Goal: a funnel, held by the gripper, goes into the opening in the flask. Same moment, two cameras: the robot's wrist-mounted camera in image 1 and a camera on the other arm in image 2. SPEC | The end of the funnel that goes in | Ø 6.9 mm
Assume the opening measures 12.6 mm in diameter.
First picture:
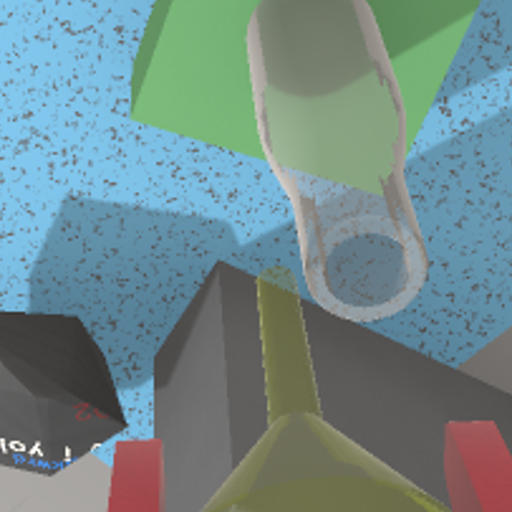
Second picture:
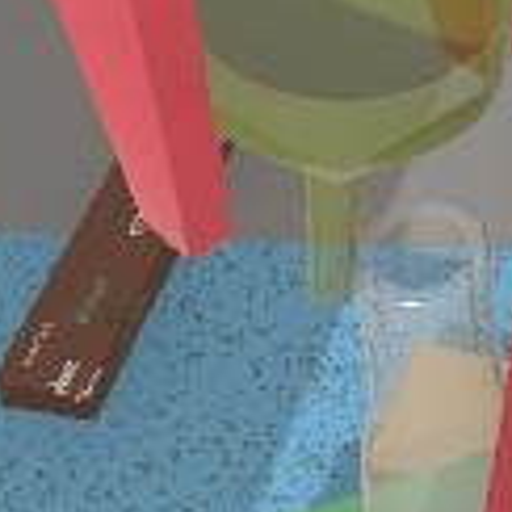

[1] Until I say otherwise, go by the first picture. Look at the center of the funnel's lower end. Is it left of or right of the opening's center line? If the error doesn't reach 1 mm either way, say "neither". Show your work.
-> Tip at (275, 280), opening at (366, 270)
Gap along the axis ≈ 2.6 mm
Pushed straight in, it lands at (274, 270)
Its miss has a component of 90.7 px left
Scale that way ≈ 6.96 px/mm
Offset = 90.7 / 6.96 = 13.0 mm
Answer: Left
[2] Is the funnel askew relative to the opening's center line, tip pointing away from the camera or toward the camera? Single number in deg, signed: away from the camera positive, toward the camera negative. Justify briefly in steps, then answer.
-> If it were straight, the funnel would be seen about 33° from end-on
It's seen about 44° from end-on
Its tail end leans 44 - 33 = 11° away from the camera, so its tip points toward the camera
Answer: -11
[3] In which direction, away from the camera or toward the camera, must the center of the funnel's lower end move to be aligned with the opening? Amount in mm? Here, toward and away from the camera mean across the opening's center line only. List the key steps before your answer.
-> The first picture: tip at (275, 280), opening at (366, 270)
The second picture: tip at (331, 290), opening at (421, 251)
Let g be the gap along the axis, d the offset away from the first picture's camera, and s the offset to the right in the first picture
s ≈ -13.0 mm
In the first picture it looks -1.6 mm out along the axis: 0.55 g + 0.83 d + 0.05 s = -1.6
In the second picture it looks -3.2 mm out along the axis: 0.67 g - 0.54 d + 0.5 s = -3.2
Solving: g = 2.6 mm, d = -2.9 mm
Answer: Away, 2.9 mm
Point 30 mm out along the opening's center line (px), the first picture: (397, 399)
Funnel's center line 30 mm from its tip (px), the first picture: (299, 445)
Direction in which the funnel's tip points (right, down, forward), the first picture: [-0.06, -0.66, 0.75]
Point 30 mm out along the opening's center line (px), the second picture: (398, 82)
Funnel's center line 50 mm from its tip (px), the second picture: (341, 27)
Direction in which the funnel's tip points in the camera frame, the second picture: [-0.15, 0.67, 0.72]
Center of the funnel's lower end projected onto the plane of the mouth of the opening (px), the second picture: (334, 304)
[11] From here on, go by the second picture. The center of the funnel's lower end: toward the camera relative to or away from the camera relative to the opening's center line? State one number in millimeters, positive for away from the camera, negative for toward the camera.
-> -6.3
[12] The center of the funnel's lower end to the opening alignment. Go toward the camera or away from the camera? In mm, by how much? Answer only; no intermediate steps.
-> Away, 6.3 mm
